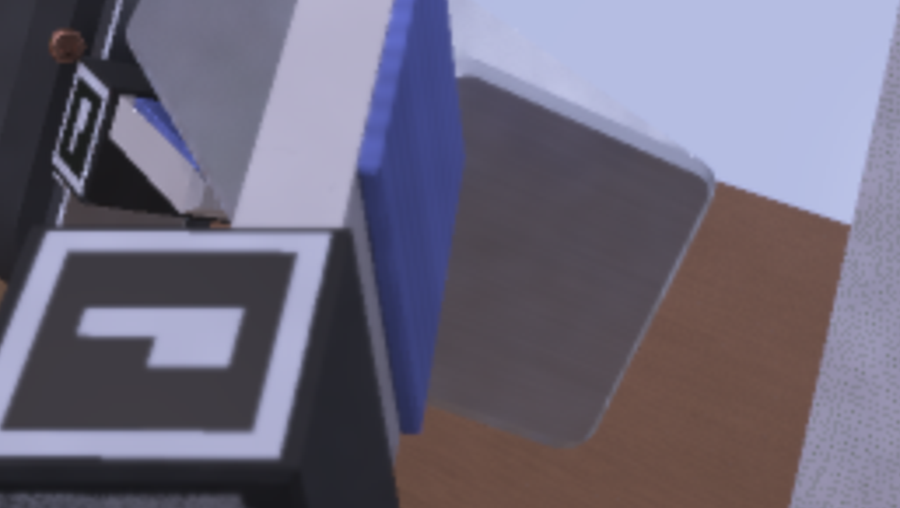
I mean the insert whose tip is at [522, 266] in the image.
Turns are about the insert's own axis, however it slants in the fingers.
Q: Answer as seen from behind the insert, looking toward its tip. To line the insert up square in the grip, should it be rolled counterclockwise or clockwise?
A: clockwise
